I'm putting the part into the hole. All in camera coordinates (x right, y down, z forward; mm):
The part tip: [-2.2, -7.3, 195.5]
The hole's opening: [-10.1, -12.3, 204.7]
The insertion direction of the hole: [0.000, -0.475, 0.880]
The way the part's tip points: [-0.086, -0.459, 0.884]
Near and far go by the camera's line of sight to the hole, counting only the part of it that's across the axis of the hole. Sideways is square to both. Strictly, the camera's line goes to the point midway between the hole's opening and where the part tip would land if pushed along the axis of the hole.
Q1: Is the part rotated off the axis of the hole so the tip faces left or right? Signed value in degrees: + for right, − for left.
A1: -5

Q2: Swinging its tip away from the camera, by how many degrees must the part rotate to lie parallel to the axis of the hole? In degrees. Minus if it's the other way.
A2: -1

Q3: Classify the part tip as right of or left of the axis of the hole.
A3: Right
